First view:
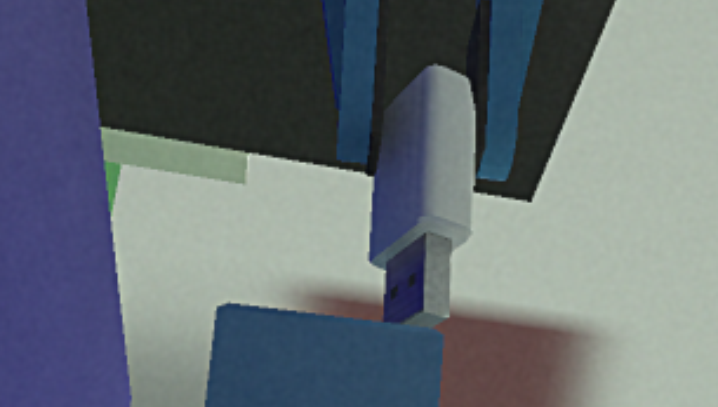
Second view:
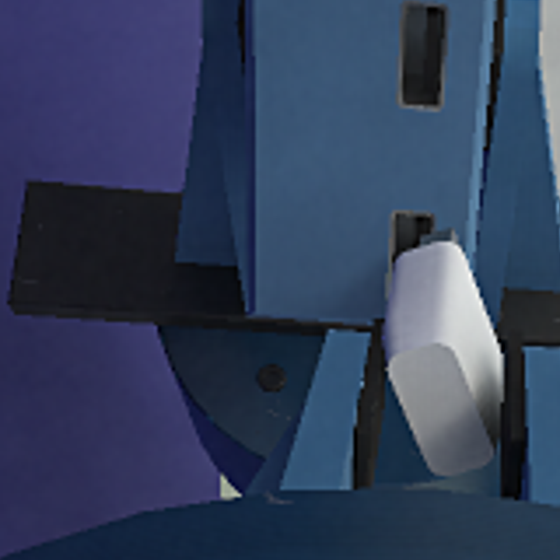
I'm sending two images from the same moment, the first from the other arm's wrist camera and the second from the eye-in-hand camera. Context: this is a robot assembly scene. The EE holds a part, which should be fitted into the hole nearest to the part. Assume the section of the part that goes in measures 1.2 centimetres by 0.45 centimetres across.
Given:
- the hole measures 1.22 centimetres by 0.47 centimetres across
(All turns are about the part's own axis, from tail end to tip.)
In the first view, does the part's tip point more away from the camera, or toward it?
toward

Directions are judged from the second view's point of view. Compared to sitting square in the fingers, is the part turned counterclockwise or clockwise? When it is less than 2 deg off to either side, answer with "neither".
counterclockwise

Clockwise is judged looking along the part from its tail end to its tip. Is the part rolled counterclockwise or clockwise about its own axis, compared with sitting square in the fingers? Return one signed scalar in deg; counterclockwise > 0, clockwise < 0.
23.5

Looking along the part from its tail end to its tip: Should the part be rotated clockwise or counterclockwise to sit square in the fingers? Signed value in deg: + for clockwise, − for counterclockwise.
23.5
